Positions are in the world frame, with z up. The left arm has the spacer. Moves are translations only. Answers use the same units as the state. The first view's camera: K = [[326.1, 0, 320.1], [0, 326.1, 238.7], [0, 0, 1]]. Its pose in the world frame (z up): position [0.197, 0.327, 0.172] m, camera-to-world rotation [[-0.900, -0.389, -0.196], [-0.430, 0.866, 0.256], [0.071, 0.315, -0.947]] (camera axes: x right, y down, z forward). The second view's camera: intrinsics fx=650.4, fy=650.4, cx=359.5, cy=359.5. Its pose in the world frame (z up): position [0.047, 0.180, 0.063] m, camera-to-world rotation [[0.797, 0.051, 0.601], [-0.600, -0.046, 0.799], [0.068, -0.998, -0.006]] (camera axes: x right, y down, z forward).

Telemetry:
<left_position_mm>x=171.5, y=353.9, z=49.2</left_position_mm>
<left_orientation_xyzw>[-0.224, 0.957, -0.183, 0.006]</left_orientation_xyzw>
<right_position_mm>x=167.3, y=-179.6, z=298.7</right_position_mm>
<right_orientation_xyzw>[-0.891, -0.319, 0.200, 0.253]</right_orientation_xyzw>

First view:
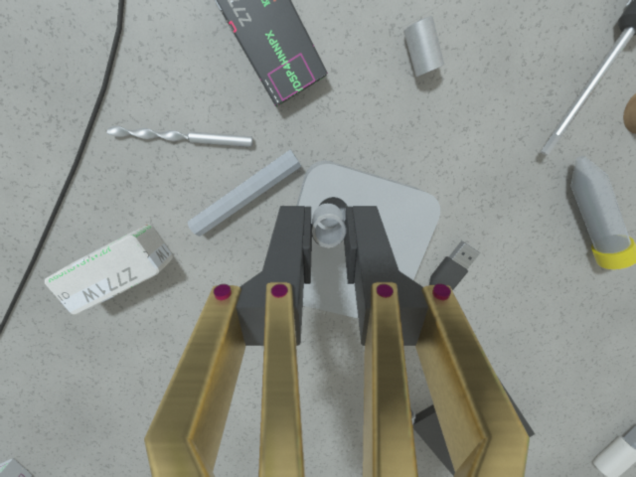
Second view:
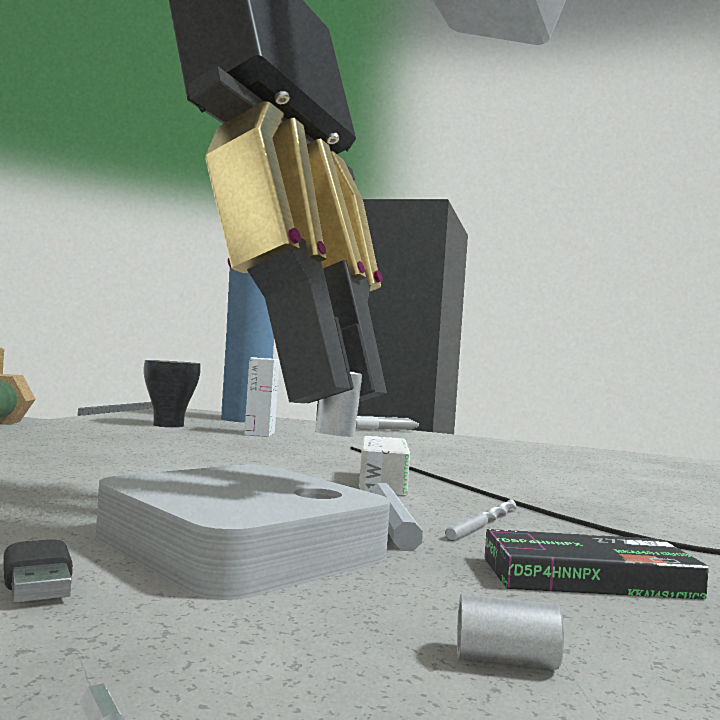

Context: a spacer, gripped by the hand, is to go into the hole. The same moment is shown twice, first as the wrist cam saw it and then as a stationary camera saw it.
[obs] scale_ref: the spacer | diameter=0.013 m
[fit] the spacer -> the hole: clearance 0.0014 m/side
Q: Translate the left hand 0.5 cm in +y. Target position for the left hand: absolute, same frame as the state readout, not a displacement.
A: x=171.5, y=358.9, z=49.2
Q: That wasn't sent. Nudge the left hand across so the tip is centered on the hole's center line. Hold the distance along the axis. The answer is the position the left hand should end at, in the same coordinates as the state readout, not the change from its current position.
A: x=166.5, y=354.1, z=49.2
